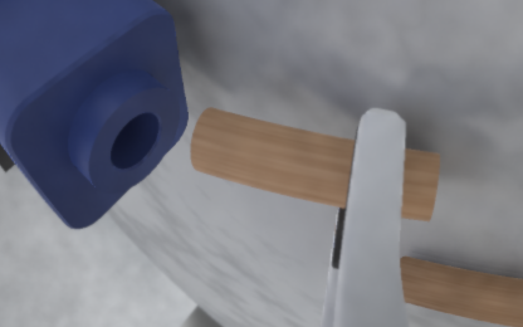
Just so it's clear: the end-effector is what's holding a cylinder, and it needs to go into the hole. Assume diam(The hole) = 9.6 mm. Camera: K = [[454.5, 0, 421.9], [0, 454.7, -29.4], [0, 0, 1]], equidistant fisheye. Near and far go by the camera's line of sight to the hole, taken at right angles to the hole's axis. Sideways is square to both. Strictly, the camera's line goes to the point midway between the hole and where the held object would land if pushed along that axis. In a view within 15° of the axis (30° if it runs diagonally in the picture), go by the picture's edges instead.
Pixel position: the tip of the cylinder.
[205, 139]
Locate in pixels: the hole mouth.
[137, 142]
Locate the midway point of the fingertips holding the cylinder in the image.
[369, 153]
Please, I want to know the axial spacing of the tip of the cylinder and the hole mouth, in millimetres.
7 mm
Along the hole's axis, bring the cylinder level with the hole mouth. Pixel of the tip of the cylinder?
[170, 112]
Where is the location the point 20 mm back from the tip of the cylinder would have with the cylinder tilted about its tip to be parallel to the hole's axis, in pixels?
[327, 219]
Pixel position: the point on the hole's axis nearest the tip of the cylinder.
[172, 172]
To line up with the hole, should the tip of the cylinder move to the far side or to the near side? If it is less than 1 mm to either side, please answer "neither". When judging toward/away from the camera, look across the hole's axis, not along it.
near side
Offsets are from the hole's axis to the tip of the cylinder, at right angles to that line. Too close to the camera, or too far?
Too far.
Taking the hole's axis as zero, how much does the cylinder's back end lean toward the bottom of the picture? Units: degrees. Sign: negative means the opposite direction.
-19
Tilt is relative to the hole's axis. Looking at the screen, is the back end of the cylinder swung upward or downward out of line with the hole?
upward
